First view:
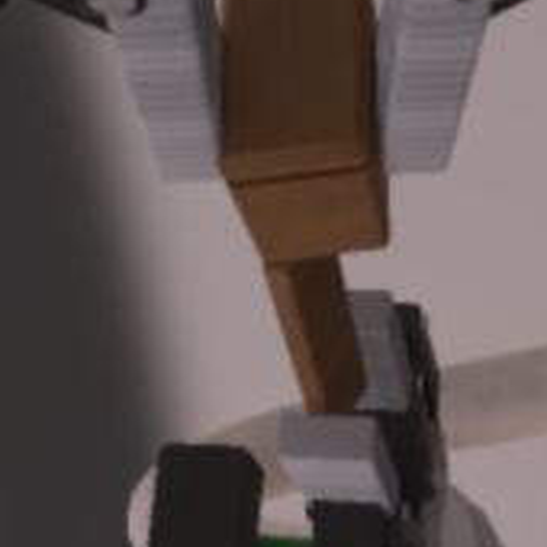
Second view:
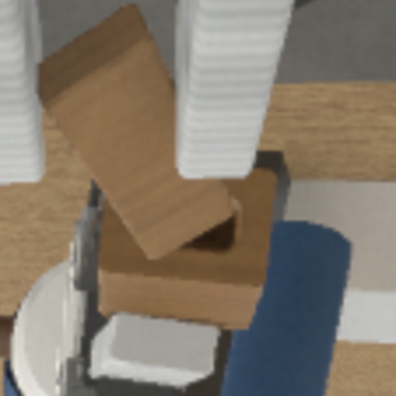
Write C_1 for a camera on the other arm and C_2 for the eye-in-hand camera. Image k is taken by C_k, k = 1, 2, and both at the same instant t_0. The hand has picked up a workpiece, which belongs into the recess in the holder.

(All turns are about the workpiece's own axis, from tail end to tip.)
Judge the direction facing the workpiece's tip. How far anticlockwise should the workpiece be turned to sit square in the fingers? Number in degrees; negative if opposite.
+21
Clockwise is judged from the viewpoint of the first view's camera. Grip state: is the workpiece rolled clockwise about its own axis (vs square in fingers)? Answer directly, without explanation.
yes
